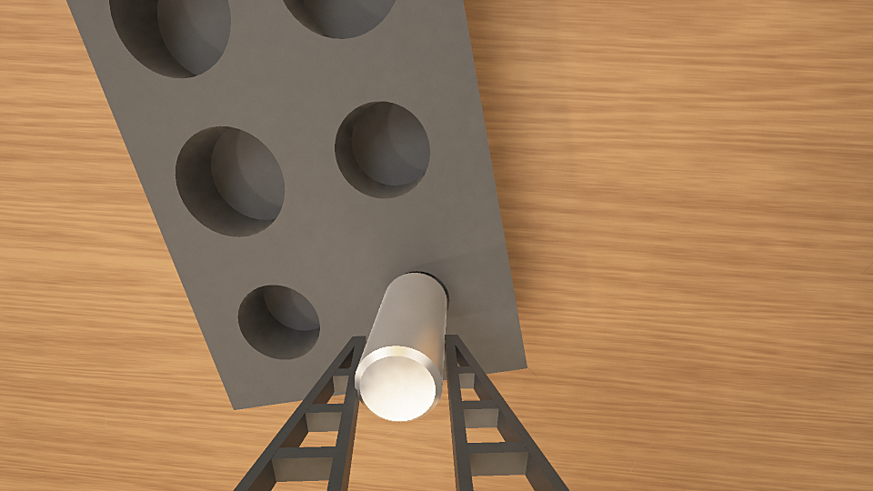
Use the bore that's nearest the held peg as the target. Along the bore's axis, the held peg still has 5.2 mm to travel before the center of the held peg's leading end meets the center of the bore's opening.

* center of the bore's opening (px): (418, 300)
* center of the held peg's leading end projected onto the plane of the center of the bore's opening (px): (417, 295)

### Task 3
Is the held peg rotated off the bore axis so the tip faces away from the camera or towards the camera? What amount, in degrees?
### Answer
away, 1°
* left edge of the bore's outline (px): (388, 292)
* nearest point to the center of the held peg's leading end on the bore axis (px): (417, 305)

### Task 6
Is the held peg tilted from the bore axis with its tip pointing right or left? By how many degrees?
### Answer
left, 1°
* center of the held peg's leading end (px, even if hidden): (415, 300)
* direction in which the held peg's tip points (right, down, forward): [0.05, -0.31, 0.95]
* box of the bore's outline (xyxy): [387, 271, 449, 327]

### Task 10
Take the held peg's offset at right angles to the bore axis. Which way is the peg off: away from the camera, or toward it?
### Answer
toward
